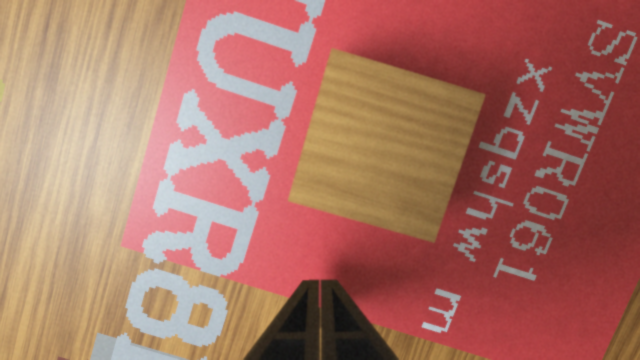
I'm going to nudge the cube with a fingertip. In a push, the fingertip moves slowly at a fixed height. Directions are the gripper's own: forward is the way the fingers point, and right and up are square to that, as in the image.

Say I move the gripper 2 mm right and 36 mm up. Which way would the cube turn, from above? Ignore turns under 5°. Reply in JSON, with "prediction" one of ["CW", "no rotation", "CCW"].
{"prediction": "CW"}

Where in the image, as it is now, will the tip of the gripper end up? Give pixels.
(326, 158)

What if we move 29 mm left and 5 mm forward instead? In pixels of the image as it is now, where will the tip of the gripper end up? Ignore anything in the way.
(205, 298)

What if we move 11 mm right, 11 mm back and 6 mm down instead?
(368, 354)
